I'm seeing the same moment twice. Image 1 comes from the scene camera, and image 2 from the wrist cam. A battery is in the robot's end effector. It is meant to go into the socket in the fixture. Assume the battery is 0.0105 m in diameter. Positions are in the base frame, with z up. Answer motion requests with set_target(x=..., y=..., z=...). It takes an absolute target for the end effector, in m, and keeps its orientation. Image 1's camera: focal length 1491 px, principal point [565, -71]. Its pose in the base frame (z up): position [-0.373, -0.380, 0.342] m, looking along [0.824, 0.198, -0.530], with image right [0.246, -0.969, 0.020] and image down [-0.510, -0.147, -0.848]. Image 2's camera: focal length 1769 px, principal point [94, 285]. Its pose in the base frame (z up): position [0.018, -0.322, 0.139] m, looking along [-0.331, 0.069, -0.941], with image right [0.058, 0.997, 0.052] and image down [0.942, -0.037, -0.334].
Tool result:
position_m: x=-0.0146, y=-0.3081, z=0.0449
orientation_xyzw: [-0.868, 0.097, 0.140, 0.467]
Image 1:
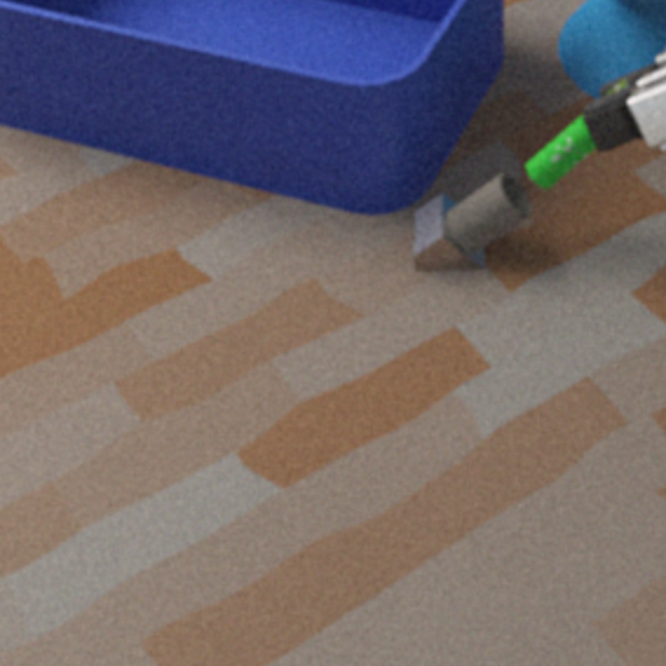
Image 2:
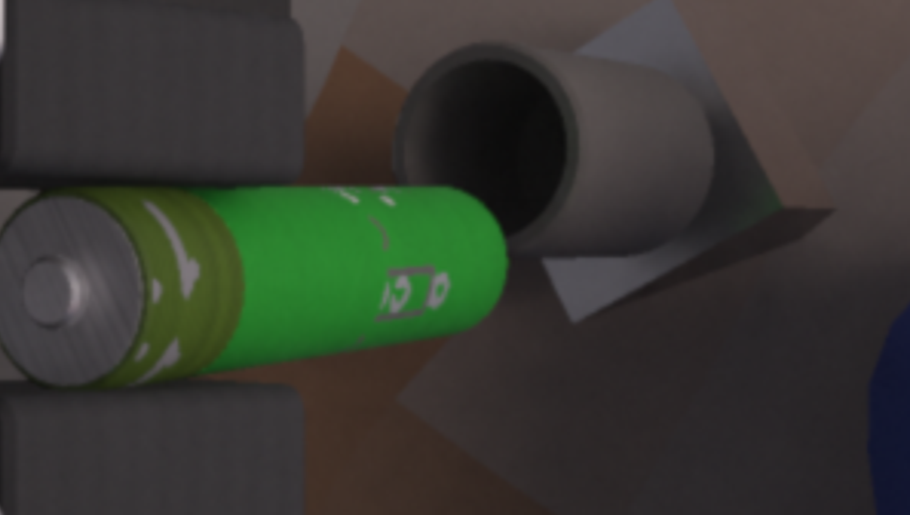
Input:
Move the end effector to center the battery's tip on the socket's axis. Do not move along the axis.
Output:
set_target(x=-0.0220, y=-0.3077, z=0.0479)
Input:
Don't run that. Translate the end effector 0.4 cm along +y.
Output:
set_target(x=-0.0146, y=-0.3041, z=0.0449)
